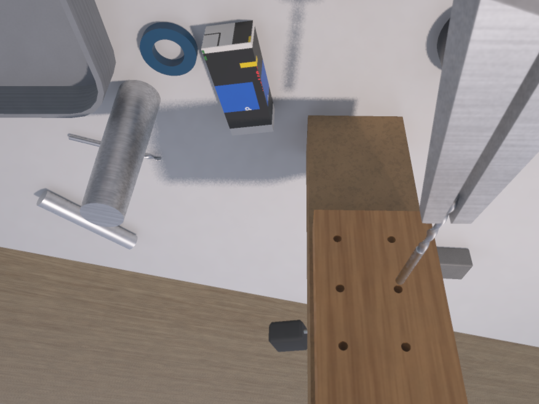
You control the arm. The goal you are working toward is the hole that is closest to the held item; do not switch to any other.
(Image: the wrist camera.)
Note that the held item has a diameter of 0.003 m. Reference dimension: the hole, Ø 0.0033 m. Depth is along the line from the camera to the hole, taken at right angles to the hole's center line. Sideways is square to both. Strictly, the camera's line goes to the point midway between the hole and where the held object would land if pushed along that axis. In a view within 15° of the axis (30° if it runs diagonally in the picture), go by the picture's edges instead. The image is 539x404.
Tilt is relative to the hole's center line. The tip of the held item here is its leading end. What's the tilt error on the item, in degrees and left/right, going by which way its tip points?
5.1° left
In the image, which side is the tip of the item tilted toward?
Left
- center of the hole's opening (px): (398, 289)
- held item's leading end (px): (399, 281)
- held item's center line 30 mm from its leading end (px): (428, 237)
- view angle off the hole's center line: 28.4 degrees
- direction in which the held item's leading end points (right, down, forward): [-0.10, 0.58, 0.81]
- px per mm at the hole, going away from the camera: 2.4
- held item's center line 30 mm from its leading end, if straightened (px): (418, 236)
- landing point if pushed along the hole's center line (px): (396, 288)
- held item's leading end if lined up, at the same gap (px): (401, 281)
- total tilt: 5.6 degrees
